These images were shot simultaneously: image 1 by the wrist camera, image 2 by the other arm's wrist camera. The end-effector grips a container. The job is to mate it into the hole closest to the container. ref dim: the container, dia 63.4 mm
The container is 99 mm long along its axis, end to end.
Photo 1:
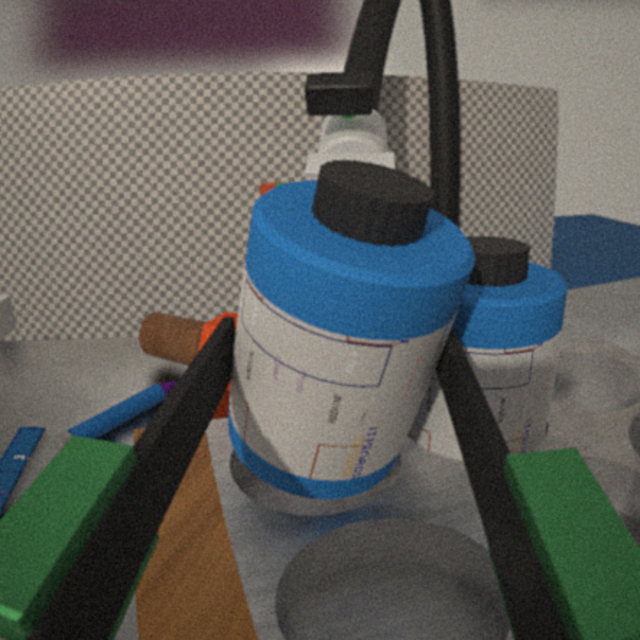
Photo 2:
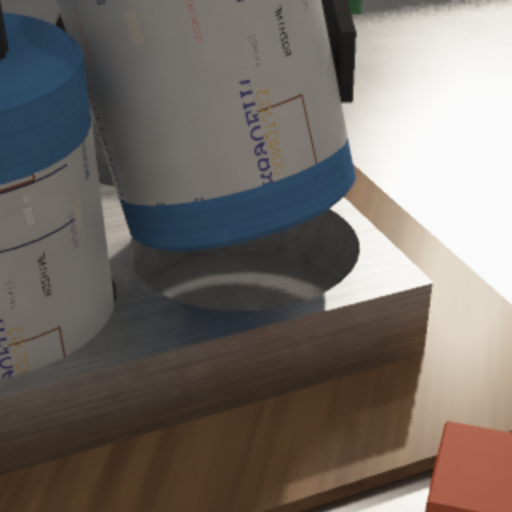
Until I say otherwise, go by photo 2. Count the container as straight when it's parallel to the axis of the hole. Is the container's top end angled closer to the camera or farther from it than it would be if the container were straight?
It's angled farther from the camera.
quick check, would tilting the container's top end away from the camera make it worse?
yes
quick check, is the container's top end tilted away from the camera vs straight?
yes
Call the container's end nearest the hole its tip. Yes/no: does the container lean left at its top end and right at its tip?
yes
